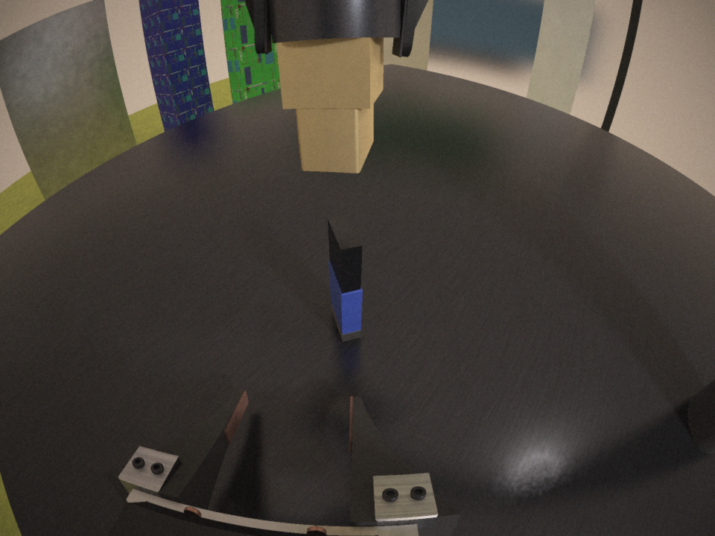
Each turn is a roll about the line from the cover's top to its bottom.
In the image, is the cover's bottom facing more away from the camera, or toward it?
Away

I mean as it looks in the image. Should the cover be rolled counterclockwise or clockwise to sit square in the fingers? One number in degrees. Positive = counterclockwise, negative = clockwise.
17
